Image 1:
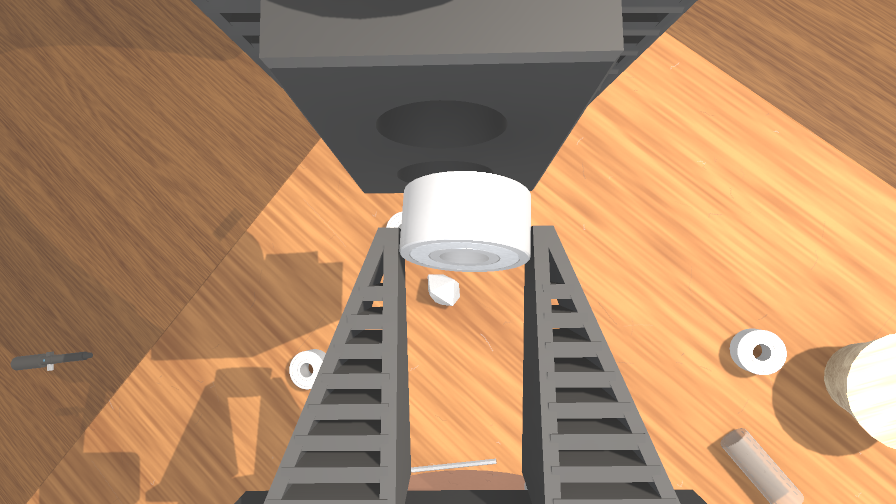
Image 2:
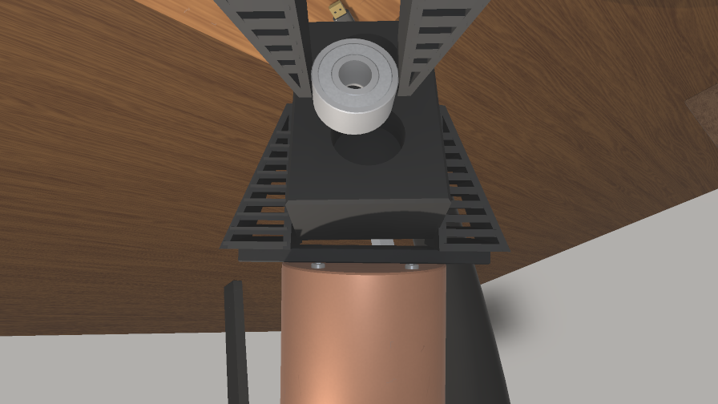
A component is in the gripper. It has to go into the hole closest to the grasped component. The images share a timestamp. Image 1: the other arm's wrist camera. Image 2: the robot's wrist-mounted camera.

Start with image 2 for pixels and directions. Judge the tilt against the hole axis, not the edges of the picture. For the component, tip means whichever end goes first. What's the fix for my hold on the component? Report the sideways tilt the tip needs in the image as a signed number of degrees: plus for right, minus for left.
4°

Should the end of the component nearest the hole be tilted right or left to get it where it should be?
right

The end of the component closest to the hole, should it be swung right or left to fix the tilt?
It should be swung right.

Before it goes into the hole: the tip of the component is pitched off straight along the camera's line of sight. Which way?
Away from the lens

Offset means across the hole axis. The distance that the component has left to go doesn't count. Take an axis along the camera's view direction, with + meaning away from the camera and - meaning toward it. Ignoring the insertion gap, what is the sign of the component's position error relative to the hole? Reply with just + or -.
+

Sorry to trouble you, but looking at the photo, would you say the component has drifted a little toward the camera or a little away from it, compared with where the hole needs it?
away

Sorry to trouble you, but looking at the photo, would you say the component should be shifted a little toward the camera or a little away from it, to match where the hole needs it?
toward

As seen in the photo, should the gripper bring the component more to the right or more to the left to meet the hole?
It should bring it more to the right.

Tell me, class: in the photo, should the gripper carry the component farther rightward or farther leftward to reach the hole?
It should carry it farther rightward.
